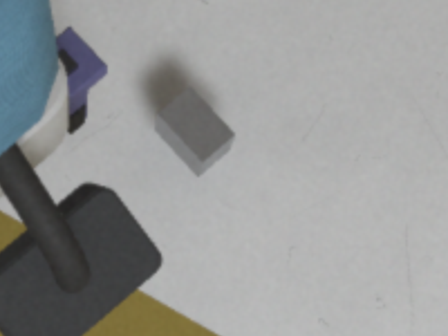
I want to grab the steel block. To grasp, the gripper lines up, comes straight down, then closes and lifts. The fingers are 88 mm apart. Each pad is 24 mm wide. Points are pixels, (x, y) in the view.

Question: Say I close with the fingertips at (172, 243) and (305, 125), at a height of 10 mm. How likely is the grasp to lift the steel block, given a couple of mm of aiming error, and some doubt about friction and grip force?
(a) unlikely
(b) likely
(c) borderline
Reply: a
